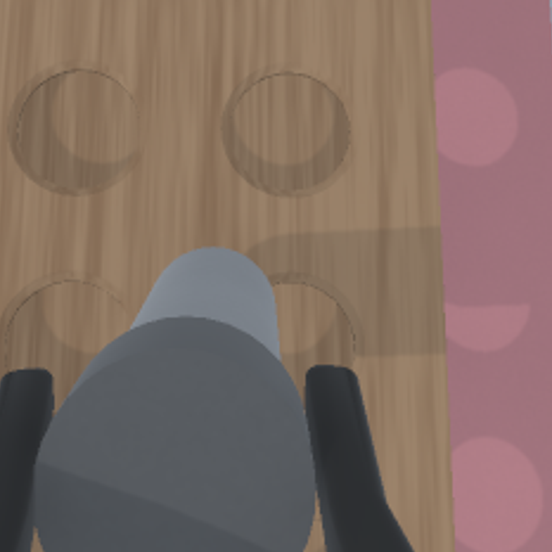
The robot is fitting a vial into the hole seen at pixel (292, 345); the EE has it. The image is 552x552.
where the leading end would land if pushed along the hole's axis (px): (211, 317)

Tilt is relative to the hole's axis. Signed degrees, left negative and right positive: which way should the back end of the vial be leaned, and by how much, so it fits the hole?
+3°

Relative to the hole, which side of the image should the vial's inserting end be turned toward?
Left
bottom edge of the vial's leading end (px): (212, 367)

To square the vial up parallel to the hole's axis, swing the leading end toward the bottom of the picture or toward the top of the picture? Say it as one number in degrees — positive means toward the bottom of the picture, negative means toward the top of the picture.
15

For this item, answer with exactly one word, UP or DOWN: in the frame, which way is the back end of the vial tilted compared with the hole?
DOWN

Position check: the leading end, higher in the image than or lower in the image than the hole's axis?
higher

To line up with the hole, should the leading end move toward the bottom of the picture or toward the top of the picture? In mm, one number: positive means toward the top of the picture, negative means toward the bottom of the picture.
-3.7
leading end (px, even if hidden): (212, 309)
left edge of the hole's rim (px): (228, 345)
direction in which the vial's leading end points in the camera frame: [-0.01, 0.08, 1.00]
